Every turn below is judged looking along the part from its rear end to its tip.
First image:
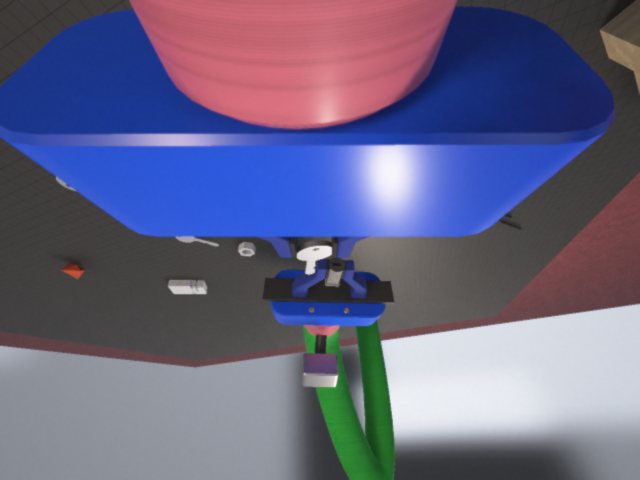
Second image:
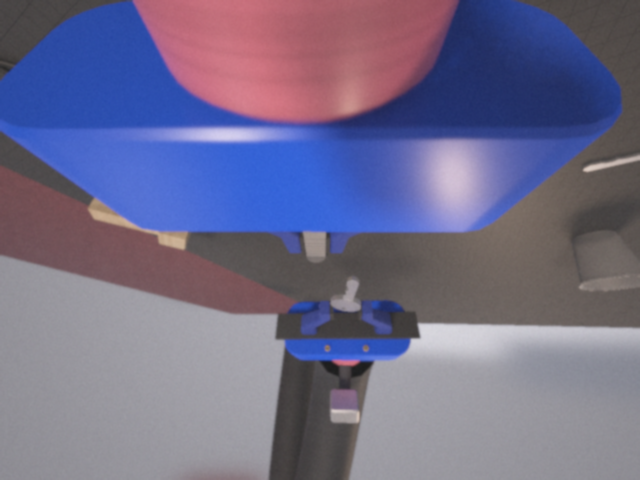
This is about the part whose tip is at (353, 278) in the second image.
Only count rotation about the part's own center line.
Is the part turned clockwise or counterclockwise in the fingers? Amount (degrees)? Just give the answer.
Counterclockwise, 9.7°
